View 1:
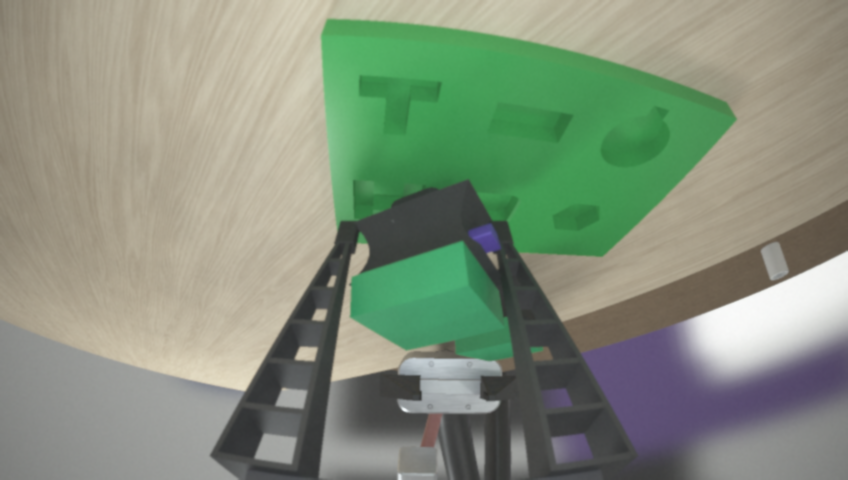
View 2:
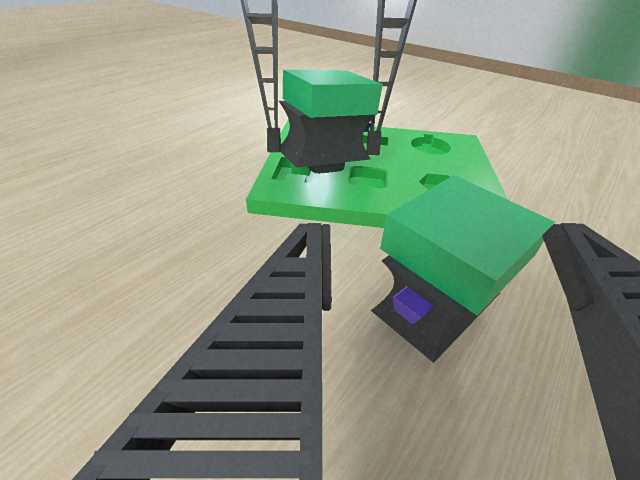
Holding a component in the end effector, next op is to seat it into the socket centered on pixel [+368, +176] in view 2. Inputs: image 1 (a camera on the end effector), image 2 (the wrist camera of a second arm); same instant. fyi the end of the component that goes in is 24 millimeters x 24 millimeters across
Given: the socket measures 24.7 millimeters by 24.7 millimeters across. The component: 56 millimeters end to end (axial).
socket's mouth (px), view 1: (488, 210)
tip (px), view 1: (423, 208)
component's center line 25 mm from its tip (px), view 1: (427, 255)
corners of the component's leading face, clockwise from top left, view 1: (388, 202), (435, 184), (456, 214), (412, 229)
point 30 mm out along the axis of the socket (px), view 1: (494, 268)
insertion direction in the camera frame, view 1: [-0.01, -0.87, 0.48]
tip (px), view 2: (322, 165)
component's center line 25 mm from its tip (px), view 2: (326, 128)
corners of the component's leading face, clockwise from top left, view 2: (300, 161), (329, 158), (345, 170), (314, 174)
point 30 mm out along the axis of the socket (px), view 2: (374, 134)
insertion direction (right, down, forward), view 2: [-0.03, 0.75, 0.66]
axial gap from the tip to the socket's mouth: 3.3 mm
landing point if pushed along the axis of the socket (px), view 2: (322, 170)
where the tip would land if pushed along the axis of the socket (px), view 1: (423, 202)
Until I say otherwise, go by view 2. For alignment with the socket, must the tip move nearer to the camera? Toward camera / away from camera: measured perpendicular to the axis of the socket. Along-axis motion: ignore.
yes
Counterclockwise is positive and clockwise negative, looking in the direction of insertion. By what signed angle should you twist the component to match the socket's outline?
-34°
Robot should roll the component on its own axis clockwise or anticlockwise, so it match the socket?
clockwise
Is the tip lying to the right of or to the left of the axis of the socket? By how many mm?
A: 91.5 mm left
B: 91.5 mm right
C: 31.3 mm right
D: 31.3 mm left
D
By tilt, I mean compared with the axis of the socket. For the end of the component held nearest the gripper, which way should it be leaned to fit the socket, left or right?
left
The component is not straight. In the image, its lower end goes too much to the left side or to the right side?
left
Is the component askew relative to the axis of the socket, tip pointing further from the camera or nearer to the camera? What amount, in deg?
7° nearer
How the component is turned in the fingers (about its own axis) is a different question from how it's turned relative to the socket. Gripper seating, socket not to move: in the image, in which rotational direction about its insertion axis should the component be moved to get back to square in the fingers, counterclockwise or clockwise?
Clockwise
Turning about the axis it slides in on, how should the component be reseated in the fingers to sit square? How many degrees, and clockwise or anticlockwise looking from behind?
26 degrees clockwise
